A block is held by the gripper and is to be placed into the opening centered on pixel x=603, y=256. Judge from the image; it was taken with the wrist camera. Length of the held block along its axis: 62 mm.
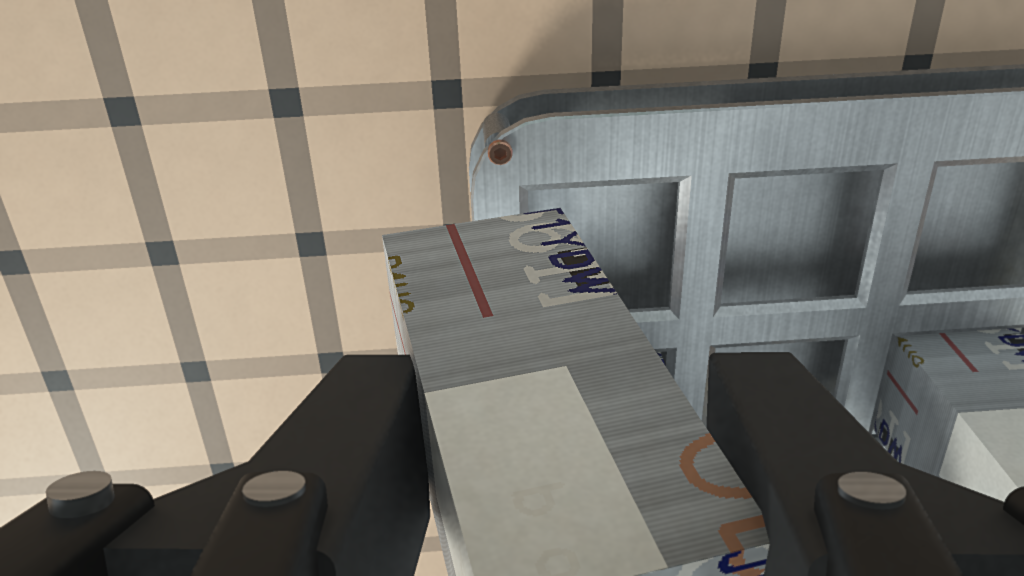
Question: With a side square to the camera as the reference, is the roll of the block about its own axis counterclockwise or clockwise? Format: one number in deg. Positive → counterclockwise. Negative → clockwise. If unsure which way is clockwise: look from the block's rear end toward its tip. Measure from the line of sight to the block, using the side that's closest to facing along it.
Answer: -15

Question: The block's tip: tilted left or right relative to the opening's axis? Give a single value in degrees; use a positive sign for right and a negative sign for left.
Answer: -10

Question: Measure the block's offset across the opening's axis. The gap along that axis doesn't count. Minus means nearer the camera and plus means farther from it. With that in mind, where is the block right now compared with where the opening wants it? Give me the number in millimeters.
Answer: -15.7 mm

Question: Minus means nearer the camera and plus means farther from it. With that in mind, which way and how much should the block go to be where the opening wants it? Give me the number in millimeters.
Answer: +15.7 mm

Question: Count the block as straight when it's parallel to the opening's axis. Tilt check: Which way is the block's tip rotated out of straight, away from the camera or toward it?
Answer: The tip is rotated 4° toward the camera.

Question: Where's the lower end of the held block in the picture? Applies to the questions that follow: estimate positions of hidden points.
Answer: (477, 296)

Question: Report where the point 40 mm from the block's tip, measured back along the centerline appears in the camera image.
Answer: (558, 492)

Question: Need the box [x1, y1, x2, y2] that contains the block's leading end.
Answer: [381, 207, 560, 379]

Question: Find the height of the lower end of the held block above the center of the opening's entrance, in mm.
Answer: 30.5 mm

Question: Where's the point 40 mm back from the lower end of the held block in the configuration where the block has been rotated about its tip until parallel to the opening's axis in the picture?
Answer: (490, 493)

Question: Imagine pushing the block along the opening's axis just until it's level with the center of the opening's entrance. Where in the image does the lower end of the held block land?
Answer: (471, 205)
